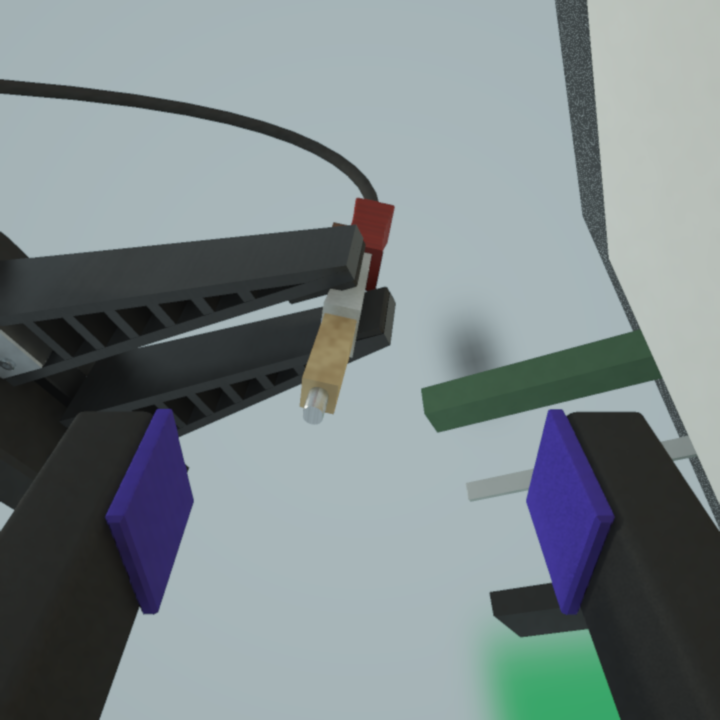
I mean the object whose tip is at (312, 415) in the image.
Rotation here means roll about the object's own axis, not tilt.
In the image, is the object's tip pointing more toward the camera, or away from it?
toward

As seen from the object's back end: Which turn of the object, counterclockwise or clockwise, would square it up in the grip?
clockwise
